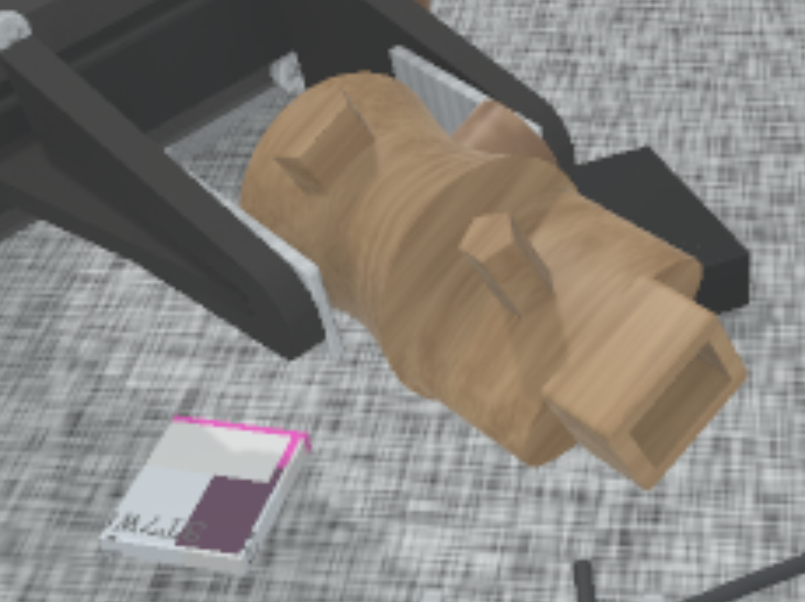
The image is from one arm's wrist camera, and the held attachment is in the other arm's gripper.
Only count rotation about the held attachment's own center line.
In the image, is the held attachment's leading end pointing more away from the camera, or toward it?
toward
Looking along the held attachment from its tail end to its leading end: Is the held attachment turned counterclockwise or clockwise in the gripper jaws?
clockwise
